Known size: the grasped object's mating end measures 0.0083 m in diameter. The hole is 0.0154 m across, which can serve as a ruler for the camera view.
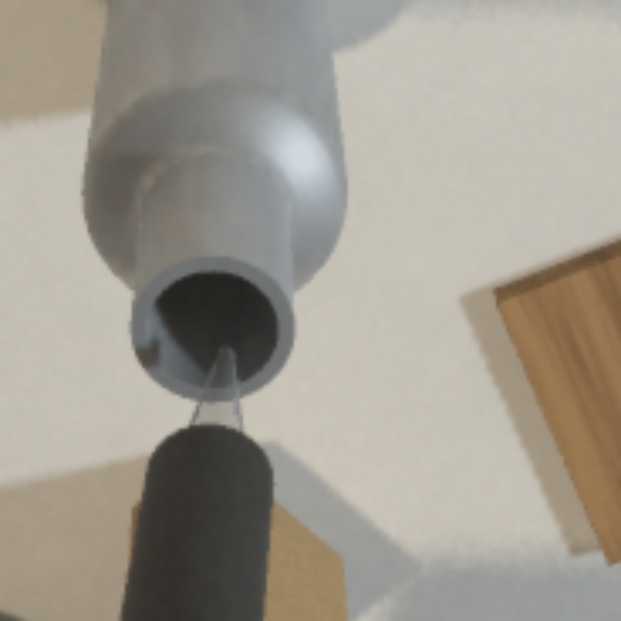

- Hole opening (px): (212, 330)
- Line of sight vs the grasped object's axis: 27 degrees

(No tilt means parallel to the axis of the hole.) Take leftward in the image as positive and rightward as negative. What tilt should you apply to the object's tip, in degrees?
3°

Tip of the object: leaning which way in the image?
Right

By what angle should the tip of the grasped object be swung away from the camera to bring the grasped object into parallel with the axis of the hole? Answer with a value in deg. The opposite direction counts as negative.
-1
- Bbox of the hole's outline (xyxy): [146, 270, 278, 388]
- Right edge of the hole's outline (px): (278, 331)
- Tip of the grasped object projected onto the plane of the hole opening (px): (226, 346)
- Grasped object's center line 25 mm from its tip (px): (212, 457)

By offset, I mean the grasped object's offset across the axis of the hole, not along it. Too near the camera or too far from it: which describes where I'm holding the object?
Too far from it.

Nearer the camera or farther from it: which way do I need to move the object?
Nearer the camera.
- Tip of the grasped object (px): (226, 352)
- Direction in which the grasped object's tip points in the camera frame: [0.05, -0.47, 0.88]
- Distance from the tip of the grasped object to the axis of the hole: 3 mm
